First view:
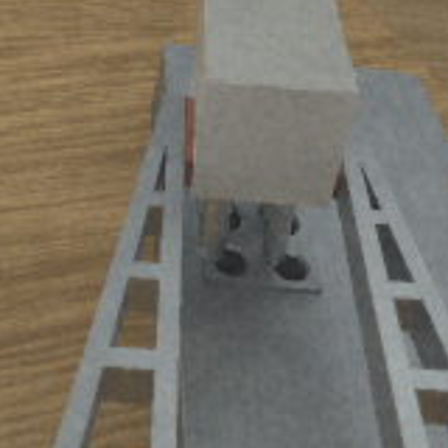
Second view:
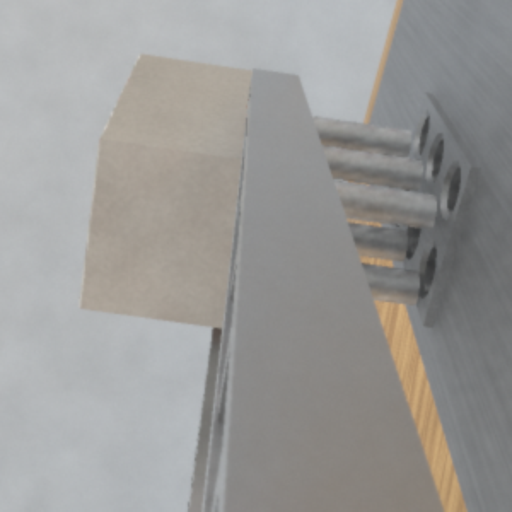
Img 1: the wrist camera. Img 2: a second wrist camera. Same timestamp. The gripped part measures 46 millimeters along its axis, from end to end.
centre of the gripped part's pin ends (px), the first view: (240, 210)
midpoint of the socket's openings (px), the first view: (254, 218)
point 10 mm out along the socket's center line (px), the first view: (265, 184)
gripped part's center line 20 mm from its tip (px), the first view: (253, 138)
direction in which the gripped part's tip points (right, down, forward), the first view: [-0.10, 0.82, 0.57]
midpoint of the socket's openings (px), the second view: (424, 196)
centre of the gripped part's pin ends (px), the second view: (411, 211)
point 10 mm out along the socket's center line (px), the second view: (360, 181)
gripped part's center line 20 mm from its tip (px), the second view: (283, 192)
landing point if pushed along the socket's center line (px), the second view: (417, 212)
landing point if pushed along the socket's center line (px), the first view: (239, 214)

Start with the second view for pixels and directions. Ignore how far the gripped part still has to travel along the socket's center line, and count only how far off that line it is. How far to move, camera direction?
2.0 mm toward the camera.

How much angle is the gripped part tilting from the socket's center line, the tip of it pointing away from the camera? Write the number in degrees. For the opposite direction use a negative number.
-2

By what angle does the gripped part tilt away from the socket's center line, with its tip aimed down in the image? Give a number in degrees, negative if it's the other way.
-5

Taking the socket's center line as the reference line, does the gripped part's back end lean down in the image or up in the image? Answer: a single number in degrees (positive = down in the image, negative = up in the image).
5

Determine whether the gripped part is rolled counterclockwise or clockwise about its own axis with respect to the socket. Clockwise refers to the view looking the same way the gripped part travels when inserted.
clockwise

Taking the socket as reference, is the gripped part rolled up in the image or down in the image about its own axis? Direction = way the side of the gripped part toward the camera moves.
down
